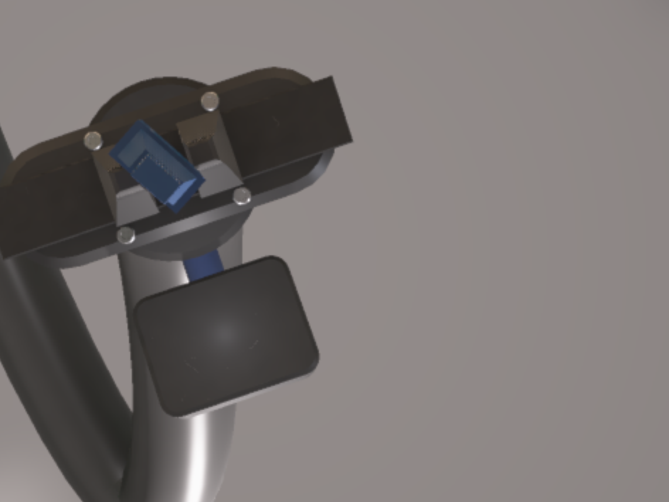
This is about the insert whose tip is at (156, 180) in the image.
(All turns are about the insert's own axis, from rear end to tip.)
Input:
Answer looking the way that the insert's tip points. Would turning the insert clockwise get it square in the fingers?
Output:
no

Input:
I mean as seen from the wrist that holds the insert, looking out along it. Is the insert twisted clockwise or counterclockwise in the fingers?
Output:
clockwise

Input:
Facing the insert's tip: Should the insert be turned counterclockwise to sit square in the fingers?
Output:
no
